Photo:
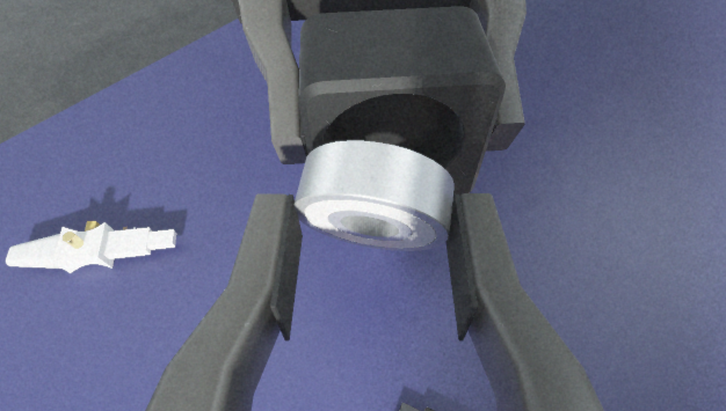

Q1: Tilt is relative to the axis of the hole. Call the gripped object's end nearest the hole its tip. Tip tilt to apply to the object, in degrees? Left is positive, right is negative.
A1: +16°
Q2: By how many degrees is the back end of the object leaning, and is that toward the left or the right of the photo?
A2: 16°, toward the left.
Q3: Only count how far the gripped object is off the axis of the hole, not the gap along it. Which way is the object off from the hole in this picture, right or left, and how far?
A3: Left, 6 mm
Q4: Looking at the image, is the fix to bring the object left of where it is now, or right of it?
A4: The fix is to bring it right.
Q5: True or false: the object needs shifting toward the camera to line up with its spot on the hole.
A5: False
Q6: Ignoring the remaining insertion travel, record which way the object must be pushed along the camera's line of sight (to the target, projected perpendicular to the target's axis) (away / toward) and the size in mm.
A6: Away, 2 mm
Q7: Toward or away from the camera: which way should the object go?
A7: Away from the camera
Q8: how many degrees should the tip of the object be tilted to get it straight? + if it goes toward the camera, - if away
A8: -10°
